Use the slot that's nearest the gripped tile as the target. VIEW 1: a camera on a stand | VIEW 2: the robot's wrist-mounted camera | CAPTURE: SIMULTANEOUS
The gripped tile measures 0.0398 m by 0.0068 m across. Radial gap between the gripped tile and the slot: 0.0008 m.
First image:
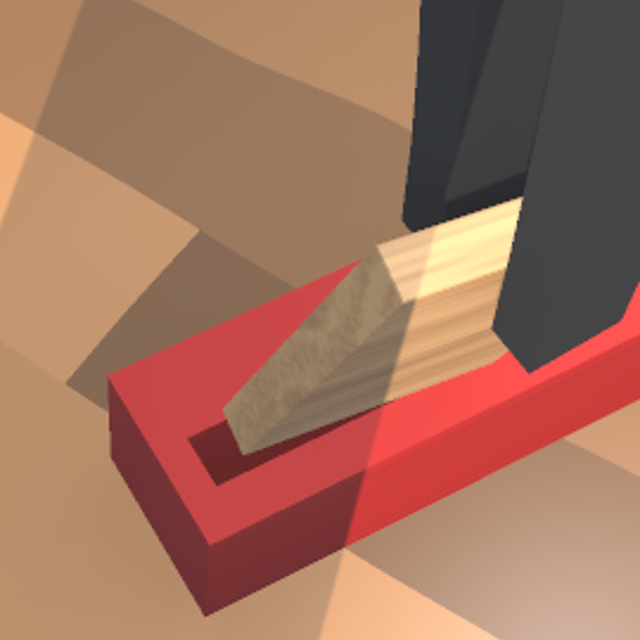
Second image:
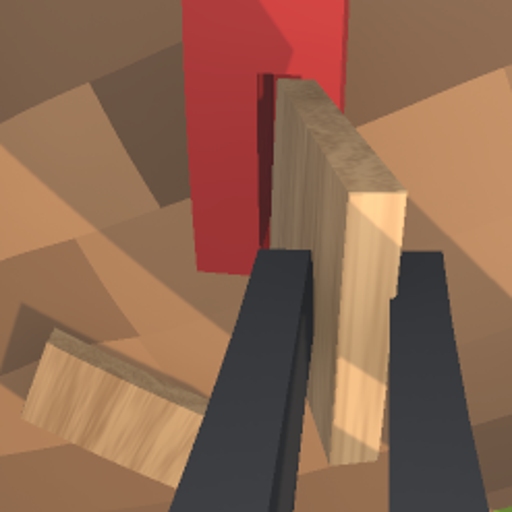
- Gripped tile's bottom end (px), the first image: (360, 385)
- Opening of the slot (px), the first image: (332, 399)
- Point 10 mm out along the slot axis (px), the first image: (339, 362)
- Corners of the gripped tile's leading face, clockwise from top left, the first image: (221, 409), (471, 319), (492, 363), (242, 456)
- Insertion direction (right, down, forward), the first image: [0.00, 0.49, 0.87]
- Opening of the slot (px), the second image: (278, 172)
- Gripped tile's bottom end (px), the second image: (290, 183)
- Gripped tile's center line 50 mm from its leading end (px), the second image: (355, 324)
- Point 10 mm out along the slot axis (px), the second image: (271, 198)
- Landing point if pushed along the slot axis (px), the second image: (294, 165)
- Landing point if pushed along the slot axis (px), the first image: (355, 411)
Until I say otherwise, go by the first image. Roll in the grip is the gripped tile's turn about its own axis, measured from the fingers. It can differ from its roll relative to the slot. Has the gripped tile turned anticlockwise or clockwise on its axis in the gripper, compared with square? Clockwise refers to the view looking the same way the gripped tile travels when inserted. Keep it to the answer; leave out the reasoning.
Clockwise
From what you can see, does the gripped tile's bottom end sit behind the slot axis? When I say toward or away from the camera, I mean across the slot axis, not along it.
No
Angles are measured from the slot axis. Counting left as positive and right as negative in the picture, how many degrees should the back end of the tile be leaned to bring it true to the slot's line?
17°
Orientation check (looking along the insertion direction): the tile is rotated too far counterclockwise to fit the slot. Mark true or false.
False
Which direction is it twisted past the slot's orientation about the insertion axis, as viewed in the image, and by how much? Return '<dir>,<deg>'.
clockwise,3
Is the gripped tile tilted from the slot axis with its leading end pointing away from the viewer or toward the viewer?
Away
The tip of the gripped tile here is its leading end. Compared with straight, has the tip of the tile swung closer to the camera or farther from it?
farther
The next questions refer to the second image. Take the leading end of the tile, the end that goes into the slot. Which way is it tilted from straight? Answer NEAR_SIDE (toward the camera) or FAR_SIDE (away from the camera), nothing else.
FAR_SIDE
